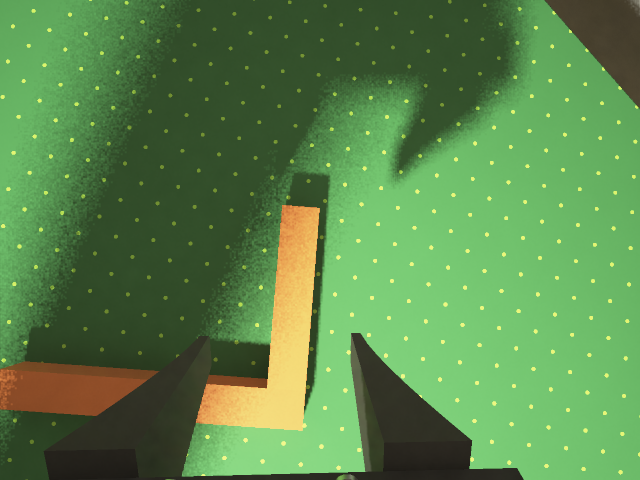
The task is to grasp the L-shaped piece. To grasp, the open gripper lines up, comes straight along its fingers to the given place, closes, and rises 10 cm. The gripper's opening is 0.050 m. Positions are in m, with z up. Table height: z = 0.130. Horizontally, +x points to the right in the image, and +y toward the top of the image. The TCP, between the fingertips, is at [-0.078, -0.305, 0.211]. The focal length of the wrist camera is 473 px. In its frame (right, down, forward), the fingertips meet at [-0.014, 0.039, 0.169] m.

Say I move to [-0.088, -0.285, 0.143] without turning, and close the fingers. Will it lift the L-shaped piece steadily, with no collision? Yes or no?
Yes

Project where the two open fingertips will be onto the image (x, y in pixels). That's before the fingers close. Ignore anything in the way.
[219, 287] and [318, 286]

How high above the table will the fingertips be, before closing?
0.013 m
